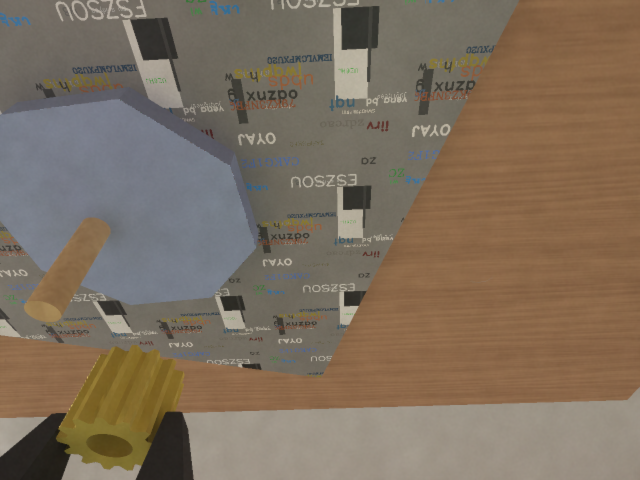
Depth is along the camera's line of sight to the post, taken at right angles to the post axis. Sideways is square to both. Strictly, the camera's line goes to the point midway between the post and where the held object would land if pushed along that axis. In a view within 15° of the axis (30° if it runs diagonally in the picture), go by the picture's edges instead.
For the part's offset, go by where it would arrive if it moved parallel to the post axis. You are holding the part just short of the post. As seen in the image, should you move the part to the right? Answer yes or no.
No
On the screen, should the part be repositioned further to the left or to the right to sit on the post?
It should be repositioned further to the left.
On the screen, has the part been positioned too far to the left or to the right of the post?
It has been positioned too far to the right.
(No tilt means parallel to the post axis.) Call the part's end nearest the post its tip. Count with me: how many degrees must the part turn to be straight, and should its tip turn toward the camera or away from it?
4.9 degrees, toward the camera.
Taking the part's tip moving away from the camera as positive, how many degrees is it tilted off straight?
4.9°
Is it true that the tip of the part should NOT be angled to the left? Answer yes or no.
no
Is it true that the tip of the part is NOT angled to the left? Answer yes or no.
yes
